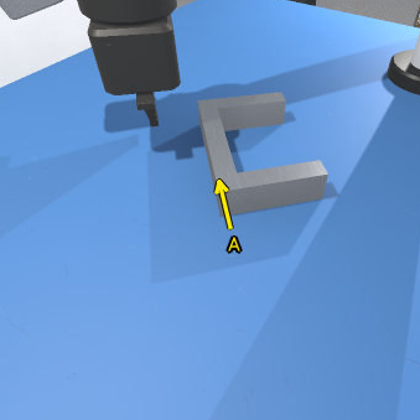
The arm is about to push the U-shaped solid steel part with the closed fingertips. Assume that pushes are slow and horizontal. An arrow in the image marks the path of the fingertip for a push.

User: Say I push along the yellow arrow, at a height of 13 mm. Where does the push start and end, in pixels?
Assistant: From (230, 227) to (219, 181)

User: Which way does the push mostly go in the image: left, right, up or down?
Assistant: up

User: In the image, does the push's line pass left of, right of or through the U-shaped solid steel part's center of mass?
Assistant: Left of it

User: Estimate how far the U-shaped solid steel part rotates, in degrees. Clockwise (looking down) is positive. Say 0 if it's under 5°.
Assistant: 10
